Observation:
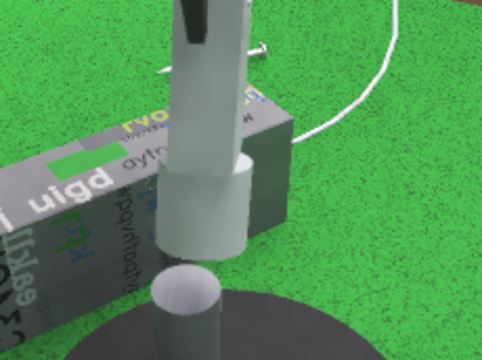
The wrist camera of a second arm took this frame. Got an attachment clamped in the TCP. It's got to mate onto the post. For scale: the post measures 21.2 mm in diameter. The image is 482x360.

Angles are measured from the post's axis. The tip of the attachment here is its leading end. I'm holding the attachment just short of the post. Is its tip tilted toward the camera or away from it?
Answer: Toward the camera.
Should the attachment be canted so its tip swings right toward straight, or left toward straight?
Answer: Right
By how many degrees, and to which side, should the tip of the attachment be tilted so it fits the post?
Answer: 4° to the right
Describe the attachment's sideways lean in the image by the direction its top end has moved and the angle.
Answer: Right, 4°
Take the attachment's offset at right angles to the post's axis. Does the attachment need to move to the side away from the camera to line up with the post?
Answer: Yes
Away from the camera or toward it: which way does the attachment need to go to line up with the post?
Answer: away
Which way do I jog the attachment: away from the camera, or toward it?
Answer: away
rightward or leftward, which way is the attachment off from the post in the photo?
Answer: rightward
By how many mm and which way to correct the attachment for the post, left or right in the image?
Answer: 5 mm left
